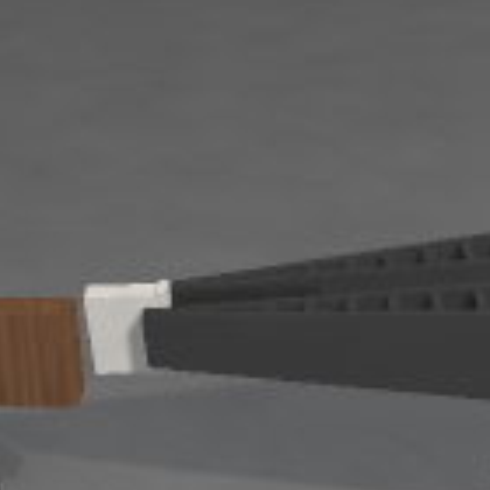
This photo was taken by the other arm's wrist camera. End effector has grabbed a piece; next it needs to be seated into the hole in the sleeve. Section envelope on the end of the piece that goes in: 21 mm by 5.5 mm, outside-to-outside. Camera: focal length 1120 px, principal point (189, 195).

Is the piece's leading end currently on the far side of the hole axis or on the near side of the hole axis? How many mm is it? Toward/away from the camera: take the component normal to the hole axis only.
Hard to tell from this view: probably between 10 mm to the near side and 6 mm to the far side. I'd look again from closer, or from another side.
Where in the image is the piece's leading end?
(90, 330)
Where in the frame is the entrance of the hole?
(76, 353)
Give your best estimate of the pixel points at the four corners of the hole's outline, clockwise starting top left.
(75, 305), (83, 386), (78, 400), (69, 317)
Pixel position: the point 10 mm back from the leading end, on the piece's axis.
(132, 328)
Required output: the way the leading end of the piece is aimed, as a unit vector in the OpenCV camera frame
[-0.99, 0.05, 0.14]
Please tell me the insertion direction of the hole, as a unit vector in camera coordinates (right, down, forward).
[-0.99, 0.01, 0.12]
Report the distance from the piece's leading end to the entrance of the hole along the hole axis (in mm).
2
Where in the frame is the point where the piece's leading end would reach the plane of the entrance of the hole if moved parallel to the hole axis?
(80, 330)
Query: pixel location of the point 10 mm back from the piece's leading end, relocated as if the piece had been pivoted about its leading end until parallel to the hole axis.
(132, 330)
